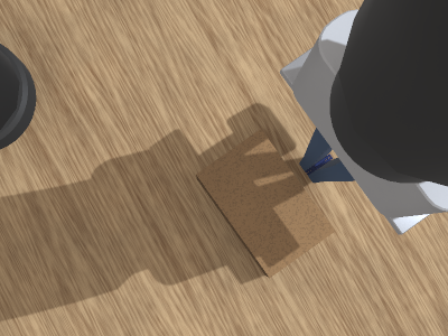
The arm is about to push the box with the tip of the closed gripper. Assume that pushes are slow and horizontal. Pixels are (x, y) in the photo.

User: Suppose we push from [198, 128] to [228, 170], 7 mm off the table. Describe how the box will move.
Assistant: It slides along with almost no turn.
